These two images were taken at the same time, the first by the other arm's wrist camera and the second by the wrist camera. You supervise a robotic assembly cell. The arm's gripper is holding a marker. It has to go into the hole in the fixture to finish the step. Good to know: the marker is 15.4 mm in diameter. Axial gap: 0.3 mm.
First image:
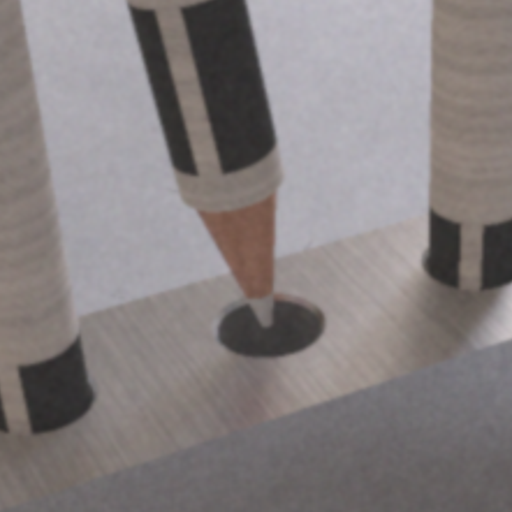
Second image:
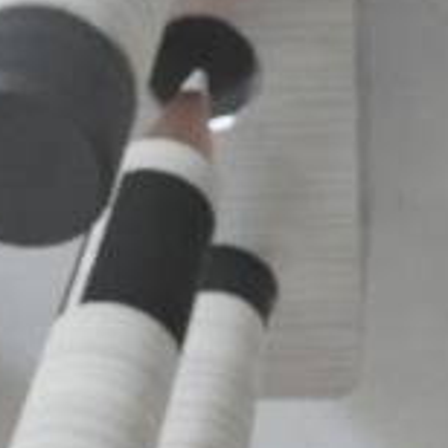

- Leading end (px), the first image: (267, 323)
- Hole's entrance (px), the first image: (268, 324)
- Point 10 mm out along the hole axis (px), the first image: (264, 269)
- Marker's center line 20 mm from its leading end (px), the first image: (238, 210)
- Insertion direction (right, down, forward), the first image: [0.01, 0.75, 0.66]
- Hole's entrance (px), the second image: (199, 72)
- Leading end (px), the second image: (199, 75)
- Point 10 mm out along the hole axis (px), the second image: (191, 108)
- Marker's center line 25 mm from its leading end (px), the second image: (164, 191)
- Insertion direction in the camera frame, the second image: [0.11, -0.71, 0.70]
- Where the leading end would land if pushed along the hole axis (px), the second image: (200, 74)
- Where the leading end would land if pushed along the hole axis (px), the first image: (267, 325)
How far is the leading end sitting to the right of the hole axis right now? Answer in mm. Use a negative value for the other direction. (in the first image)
-0.3
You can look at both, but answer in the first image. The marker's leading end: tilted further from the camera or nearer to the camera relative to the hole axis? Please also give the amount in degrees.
1° nearer
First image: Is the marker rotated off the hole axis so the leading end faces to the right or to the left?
Right
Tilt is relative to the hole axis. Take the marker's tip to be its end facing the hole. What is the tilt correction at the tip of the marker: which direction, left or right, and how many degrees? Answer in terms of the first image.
Left, 8°
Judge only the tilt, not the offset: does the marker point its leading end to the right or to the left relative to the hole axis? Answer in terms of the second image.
Right
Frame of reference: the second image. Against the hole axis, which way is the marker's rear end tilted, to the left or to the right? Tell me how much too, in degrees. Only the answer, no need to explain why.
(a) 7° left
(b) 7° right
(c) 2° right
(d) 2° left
d
